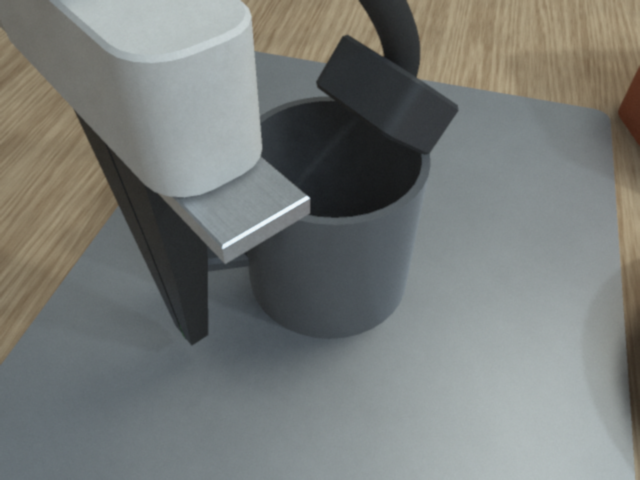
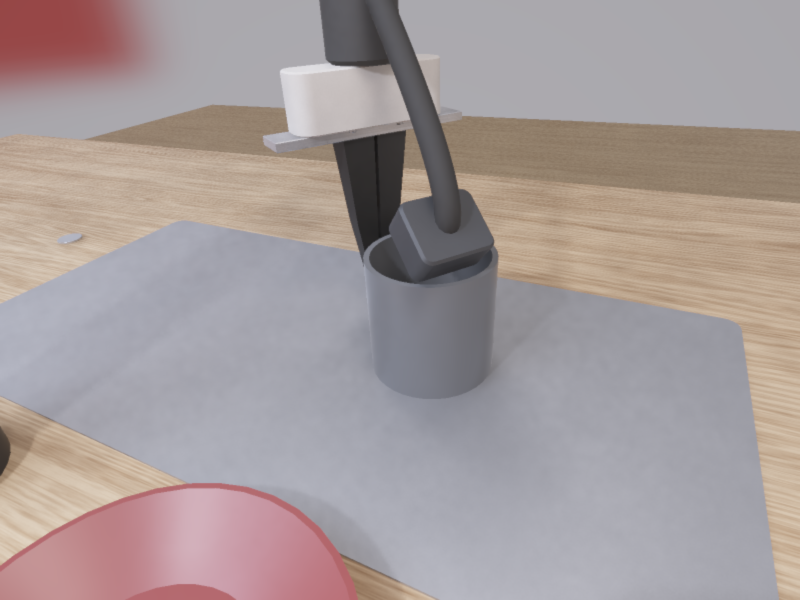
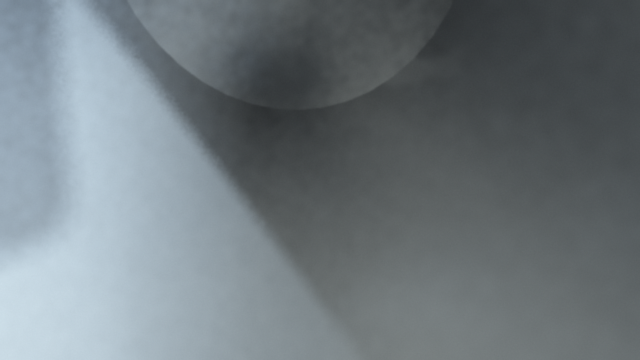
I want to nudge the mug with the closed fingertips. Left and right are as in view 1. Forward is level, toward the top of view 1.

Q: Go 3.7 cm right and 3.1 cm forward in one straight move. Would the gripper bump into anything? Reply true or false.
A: true
